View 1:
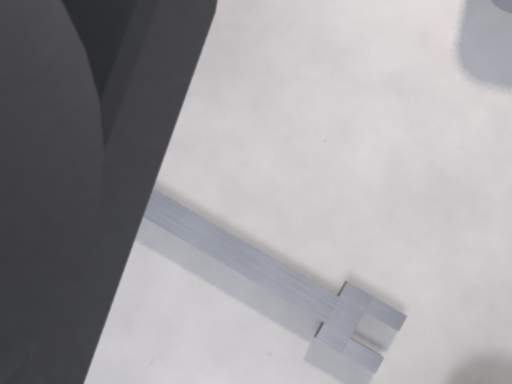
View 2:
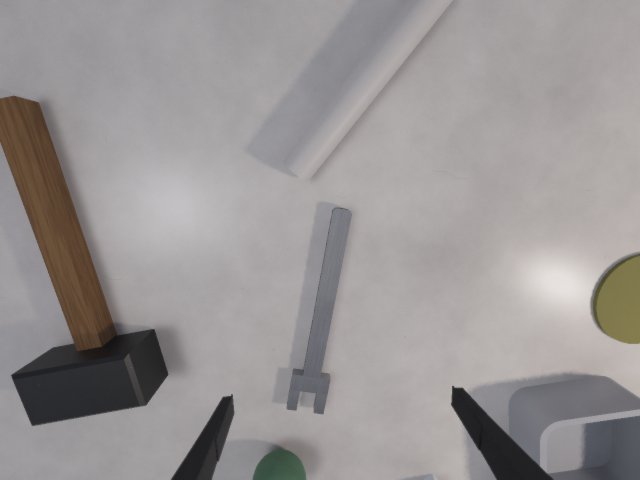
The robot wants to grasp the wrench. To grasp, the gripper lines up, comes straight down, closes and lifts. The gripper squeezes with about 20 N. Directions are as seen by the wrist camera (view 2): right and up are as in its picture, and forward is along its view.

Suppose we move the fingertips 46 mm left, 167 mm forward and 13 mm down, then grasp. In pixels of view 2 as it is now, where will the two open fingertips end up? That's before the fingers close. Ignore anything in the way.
(232, 325) and (327, 321)

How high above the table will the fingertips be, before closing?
4 mm

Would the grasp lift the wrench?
No
